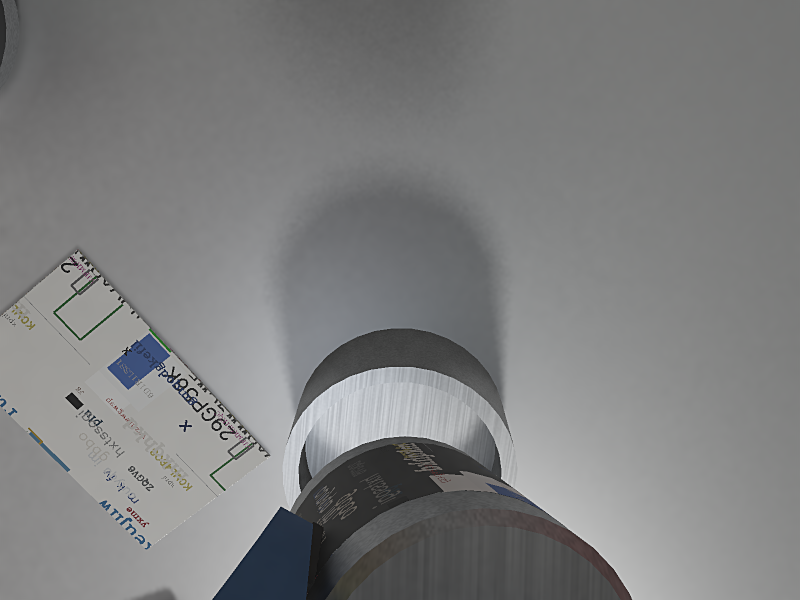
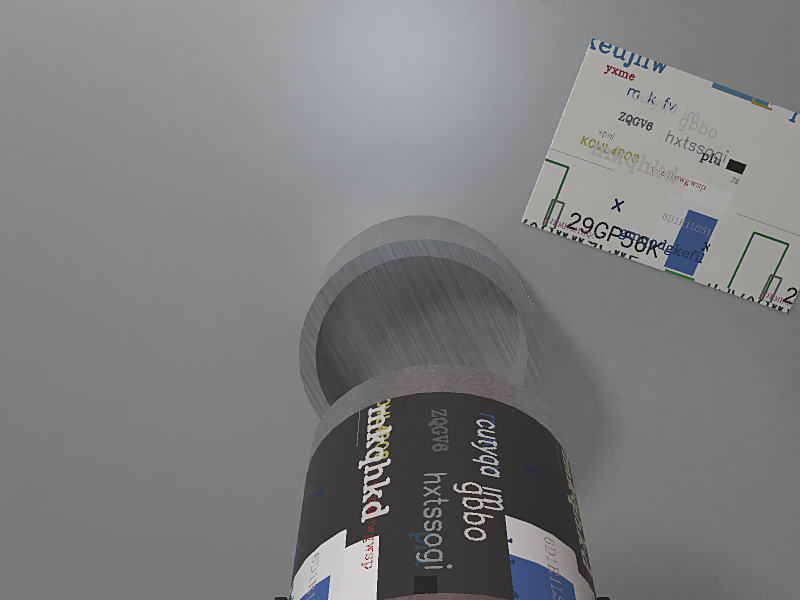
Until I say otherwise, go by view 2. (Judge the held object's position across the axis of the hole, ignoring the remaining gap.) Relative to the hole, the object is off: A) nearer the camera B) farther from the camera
B
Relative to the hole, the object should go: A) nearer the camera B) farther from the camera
A
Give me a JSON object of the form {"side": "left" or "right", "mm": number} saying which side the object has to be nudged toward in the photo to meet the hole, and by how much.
{"side": "left", "mm": 2}
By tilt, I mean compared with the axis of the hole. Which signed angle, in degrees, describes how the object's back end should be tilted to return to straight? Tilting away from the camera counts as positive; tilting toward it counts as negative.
-18.7°
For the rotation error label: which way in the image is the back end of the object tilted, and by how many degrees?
Left, 1.8°
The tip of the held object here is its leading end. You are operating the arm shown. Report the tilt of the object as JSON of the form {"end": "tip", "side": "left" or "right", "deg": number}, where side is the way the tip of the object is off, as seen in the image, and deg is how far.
{"end": "tip", "side": "right", "deg": 1.8}
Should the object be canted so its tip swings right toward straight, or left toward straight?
Left
